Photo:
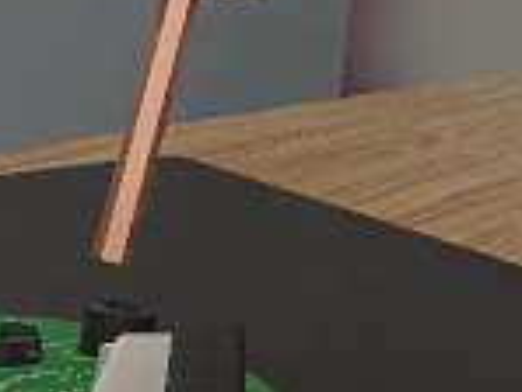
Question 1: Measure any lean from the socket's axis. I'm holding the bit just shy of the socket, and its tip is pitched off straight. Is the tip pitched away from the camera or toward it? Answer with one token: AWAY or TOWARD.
TOWARD

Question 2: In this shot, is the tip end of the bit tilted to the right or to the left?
It's tilted to the left.

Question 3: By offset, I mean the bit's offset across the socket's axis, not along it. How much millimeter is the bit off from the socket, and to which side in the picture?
4.0 mm to the left

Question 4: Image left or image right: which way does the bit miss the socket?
Image left

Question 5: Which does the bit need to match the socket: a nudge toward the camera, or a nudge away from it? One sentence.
It needs a nudge away from the camera.
